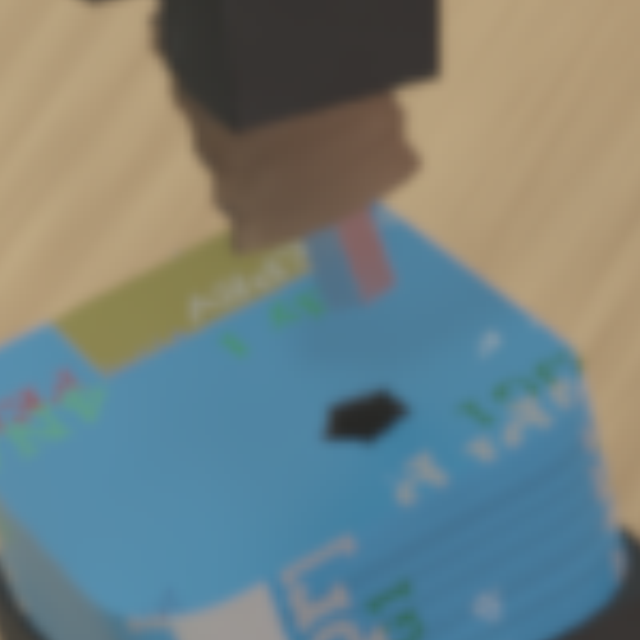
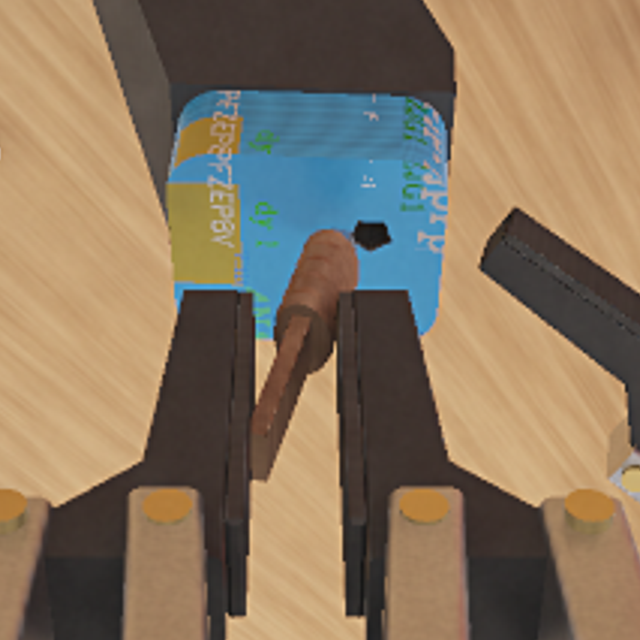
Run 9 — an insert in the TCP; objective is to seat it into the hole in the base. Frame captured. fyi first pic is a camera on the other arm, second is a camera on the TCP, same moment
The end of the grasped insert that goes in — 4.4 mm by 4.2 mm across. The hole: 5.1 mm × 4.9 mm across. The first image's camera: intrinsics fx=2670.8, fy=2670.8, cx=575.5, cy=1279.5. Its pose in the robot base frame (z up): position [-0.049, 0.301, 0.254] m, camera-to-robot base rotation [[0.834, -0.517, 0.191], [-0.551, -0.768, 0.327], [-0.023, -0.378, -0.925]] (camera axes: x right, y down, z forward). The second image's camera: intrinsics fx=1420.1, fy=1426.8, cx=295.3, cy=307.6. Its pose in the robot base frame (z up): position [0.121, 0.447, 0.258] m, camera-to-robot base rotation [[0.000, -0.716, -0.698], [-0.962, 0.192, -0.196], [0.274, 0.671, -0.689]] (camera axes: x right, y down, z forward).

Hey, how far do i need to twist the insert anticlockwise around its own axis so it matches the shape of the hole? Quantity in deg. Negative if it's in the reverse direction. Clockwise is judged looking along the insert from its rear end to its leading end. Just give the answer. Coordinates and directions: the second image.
0

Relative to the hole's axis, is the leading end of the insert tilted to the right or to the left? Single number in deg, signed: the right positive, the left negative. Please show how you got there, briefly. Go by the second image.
Leading end at (340, 239)
30 mm back along its center line: (274, 410)
If it were straight, that would be at (331, 418)
The difference has a component of 57.4 px to the left
At about 8.91 px/mm, that's 57.4 / 8.91 = 6.4 mm
Its rear end leans asin(6.4 / 30) = 12° that way, so its leading end points to the right
So: 12

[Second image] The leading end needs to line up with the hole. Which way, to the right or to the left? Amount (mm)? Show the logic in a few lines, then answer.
Leading end at (340, 239), hole at (370, 235)
Gap along the axis ≈ 4.9 mm
Pushed straight in, it lands at (342, 214)
Its miss has a component of 29.4 px to the left
Scale that way ≈ 7.68 px/mm
Offset = 29.4 / 7.68 = 3.8 mm
So: Right, 3.8 mm

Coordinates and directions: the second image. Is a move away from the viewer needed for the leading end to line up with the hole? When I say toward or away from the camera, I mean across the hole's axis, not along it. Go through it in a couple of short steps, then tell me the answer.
The second image: leading end at (340, 239), hole at (370, 235)
The first image: leading end at (361, 294), hole at (364, 417)
Let g be the gap along the axis, d the offset away from the second image's camera, and s the offset to the right in the second image
s ≈ -3.8 mm
In the second image it looks 0.6 mm out along the axis: 0.66 g + 0.75 d + 0.01 s = 0.6
In the first image it looks 6.6 mm out along the axis: 0.85 g - 0.17 d - 0.5 s = 6.6
Solving: g = 4.8 mm, d = -3.4 mm
So: Yes
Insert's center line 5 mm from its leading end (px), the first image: (330, 212)
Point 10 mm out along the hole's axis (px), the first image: (318, 266)
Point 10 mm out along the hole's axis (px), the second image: (369, 288)
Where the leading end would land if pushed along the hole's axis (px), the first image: (382, 366)

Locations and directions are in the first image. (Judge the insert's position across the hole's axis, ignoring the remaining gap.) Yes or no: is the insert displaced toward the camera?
No

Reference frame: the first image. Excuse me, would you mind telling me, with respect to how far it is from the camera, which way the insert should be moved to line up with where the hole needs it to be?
Nearer the camera
